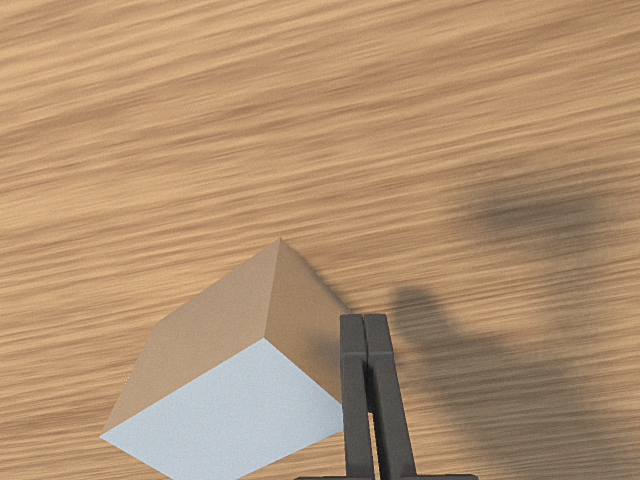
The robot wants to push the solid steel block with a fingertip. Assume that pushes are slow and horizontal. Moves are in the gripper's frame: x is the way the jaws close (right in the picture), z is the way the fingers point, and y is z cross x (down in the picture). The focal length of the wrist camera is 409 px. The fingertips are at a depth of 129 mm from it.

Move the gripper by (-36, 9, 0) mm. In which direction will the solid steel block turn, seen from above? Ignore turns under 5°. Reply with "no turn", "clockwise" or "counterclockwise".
counterclockwise
